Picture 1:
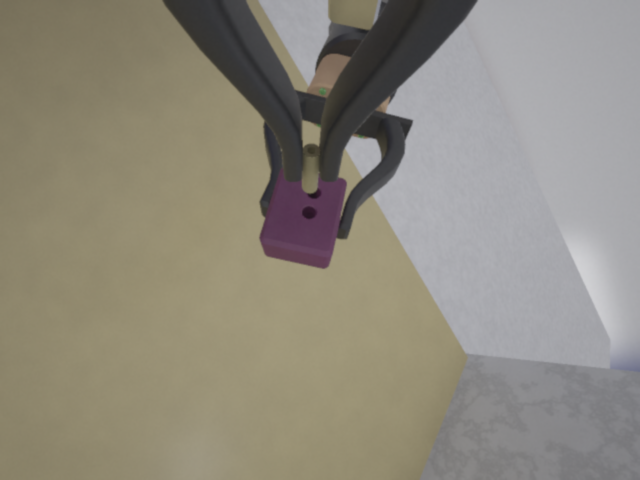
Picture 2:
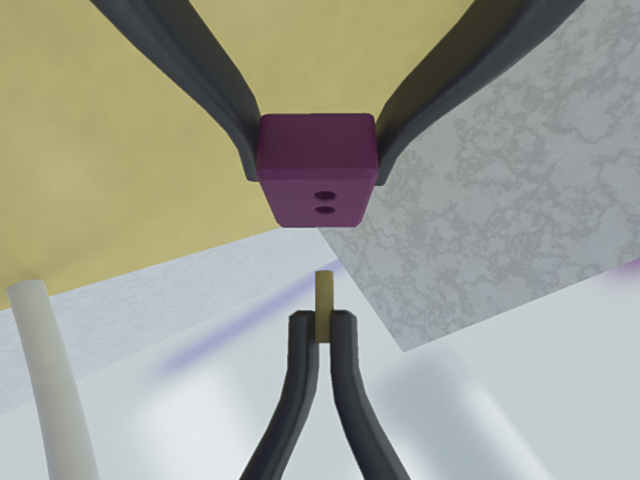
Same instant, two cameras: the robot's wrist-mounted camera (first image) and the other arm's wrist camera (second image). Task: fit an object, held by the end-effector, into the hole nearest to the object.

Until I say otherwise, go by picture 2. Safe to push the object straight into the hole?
Yes. It's lined up and straight, so guide it straight in.
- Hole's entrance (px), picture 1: [309, 211]
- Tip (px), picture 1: [309, 186]
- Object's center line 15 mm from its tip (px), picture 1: [310, 165]
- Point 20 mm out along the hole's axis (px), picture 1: [310, 191]
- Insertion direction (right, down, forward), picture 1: [-0.06, 0.38, 0.92]
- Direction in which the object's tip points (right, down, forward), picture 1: [-0.06, 0.38, 0.92]
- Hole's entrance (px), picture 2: [324, 210]
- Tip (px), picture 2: [324, 271]
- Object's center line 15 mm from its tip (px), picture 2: [324, 314]
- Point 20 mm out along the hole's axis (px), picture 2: [325, 261]
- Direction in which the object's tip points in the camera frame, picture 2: [0.00, -0.96, 0.29]
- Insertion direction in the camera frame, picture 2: [0.00, -0.95, 0.30]
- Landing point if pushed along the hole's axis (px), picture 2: [323, 210]
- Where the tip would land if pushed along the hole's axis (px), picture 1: [308, 211]
